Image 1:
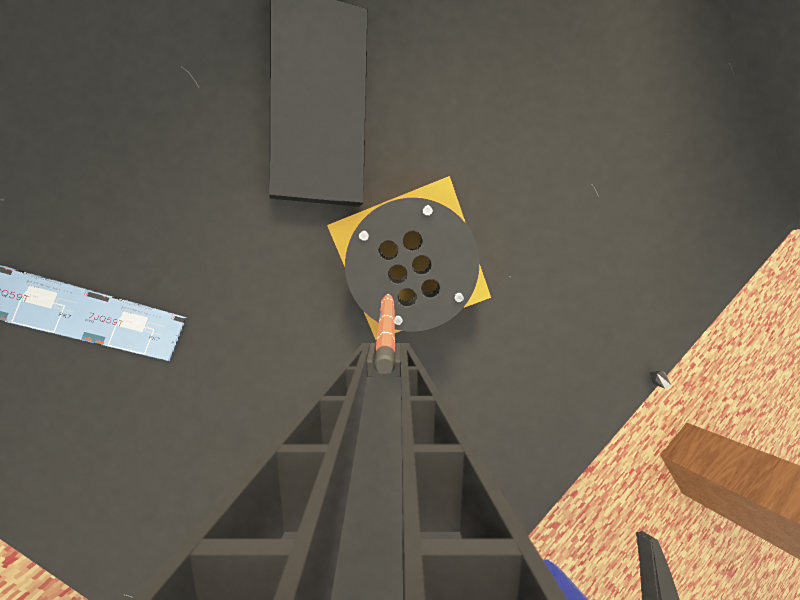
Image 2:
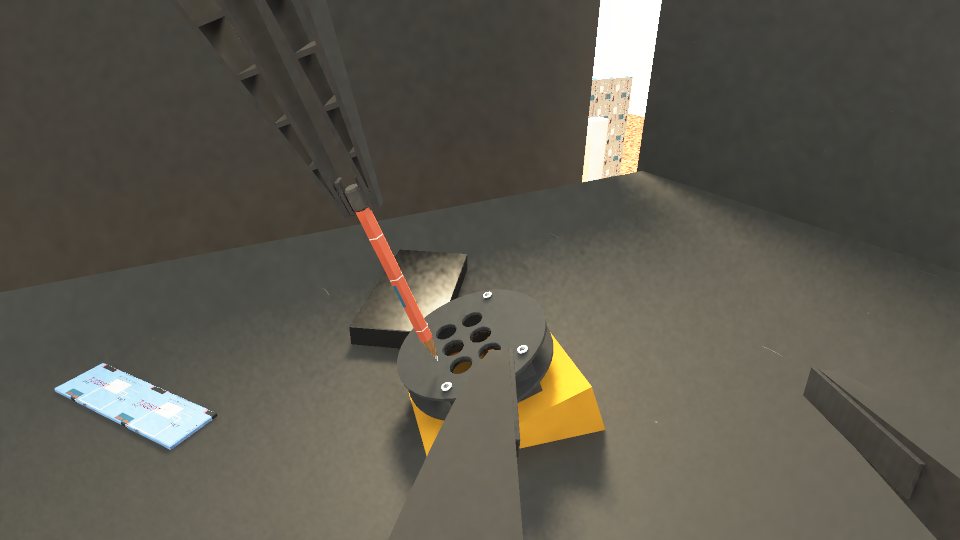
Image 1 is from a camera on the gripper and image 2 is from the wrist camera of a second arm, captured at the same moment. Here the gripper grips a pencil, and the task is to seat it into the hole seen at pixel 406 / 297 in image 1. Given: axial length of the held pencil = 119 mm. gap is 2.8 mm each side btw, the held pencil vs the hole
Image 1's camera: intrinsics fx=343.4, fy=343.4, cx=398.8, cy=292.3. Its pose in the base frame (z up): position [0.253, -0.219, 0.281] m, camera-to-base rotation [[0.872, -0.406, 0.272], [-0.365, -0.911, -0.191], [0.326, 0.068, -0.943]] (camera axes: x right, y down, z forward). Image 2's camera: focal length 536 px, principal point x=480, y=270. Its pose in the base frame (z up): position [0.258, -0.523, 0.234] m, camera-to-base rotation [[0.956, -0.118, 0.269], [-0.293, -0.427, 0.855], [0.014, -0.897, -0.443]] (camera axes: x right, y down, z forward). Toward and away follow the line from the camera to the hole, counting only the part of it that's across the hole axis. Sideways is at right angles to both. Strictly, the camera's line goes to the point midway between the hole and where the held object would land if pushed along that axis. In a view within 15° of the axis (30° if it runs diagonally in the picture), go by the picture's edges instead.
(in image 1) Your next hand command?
Shift the pencil 0.0137 m to the right and 0.0034 m toward the bottom of the picture. Then push it straight in.
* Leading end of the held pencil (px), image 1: x=388, y=294
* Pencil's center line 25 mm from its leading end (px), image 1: x=387, y=303
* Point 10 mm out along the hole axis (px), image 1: x=407, y=300
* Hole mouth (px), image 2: x=460, y=364
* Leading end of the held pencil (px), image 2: x=437, y=360
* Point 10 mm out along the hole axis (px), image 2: x=455, y=352
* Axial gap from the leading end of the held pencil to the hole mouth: 0.0044 m
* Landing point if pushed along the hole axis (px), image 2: x=440, y=365
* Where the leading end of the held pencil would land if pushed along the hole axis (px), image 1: x=388, y=293
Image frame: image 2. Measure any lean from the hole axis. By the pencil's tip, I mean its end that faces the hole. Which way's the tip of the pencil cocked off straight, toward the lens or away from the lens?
Away
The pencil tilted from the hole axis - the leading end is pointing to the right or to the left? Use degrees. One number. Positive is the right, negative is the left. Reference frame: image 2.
0
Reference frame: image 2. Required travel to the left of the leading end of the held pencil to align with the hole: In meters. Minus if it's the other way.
-0.0112
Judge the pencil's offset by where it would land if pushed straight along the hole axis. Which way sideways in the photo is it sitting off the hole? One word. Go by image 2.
left
